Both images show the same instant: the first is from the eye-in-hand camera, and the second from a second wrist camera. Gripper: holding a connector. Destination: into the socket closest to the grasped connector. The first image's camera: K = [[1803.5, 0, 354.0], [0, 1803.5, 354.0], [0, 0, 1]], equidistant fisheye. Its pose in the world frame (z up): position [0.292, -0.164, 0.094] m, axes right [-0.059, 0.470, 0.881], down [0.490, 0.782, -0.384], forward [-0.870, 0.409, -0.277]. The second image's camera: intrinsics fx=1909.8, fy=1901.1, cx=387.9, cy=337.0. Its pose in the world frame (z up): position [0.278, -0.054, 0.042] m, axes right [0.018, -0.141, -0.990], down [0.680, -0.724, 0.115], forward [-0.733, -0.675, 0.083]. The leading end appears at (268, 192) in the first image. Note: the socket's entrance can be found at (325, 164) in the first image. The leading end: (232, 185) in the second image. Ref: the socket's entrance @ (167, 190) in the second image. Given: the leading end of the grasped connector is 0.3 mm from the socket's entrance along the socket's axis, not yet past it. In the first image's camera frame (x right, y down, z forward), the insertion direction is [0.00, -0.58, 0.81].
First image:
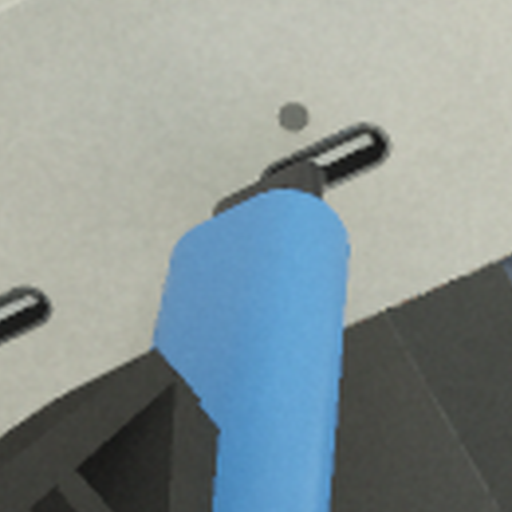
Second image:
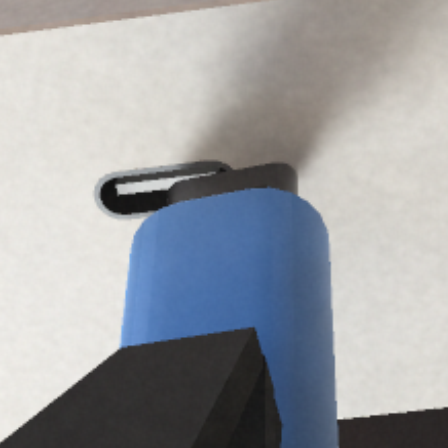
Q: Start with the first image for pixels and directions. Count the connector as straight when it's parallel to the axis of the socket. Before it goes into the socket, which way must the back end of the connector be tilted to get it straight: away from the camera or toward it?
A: The back end must be tilted 1.5° toward the camera.
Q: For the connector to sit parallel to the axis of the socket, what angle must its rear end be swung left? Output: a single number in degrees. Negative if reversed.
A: -2.4
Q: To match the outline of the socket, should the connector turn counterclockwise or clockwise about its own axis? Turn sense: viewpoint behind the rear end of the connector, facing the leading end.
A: Clockwise
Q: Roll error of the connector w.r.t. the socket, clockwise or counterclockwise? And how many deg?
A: 2.5° counterclockwise
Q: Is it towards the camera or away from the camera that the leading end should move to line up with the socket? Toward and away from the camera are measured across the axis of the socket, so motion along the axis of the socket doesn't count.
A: Towards
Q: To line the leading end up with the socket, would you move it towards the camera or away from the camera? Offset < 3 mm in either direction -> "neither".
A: neither
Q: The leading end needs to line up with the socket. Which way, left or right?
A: Right
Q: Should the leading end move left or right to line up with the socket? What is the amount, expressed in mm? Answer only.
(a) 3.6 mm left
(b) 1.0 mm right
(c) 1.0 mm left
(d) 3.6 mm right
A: d
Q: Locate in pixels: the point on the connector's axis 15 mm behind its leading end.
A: (248, 326)
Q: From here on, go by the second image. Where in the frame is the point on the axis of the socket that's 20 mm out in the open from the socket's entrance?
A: (132, 380)
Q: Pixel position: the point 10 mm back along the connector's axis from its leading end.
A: (229, 273)
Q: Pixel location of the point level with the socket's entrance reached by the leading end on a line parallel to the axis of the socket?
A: (233, 183)
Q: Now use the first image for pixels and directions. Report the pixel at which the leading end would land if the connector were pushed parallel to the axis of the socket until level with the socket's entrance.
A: (269, 190)
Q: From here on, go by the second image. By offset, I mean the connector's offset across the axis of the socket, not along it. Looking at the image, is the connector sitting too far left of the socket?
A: No
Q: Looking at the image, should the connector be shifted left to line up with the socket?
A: Yes
